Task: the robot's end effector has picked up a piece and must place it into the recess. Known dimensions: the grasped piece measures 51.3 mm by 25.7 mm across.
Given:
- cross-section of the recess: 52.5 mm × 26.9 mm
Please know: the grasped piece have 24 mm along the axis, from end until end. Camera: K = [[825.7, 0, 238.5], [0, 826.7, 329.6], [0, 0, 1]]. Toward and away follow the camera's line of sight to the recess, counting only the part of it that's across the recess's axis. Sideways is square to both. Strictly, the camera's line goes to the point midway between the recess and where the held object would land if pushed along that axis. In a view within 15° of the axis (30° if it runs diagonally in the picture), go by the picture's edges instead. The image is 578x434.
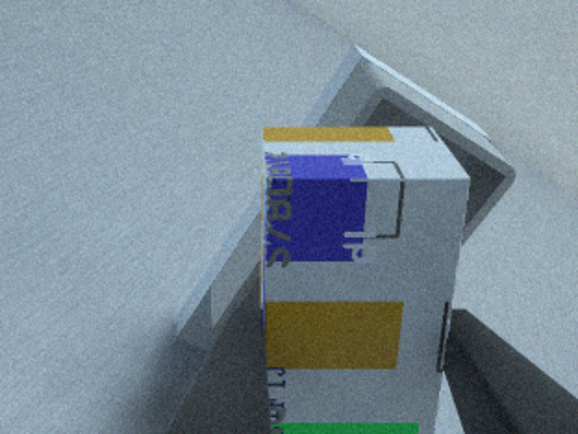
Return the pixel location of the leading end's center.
(337, 278)

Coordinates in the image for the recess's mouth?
(356, 258)

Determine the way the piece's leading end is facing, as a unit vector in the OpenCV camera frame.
[0.00, -0.49, 0.87]

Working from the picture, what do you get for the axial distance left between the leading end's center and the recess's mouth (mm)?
14 mm

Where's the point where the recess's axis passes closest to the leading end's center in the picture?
(369, 294)

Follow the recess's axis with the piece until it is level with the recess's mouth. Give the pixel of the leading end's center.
(326, 244)

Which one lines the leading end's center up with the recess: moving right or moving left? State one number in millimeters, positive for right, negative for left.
4

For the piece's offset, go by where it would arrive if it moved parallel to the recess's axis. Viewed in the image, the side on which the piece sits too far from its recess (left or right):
Left

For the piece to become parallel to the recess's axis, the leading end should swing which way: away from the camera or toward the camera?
toward

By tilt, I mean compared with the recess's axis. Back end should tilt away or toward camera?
away

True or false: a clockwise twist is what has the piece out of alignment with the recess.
False

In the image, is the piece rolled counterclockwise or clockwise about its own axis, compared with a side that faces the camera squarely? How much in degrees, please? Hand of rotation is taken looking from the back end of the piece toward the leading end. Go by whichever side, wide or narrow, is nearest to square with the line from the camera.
clockwise, 15°

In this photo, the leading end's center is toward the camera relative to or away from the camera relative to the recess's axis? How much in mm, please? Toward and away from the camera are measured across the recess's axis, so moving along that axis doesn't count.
toward, 5 mm

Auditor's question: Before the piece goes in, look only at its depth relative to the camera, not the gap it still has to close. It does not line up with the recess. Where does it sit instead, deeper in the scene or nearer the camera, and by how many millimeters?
Nearer the camera, 5 mm

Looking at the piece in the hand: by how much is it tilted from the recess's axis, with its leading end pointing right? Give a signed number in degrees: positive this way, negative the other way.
1

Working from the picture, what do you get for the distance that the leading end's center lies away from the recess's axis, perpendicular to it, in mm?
6 mm
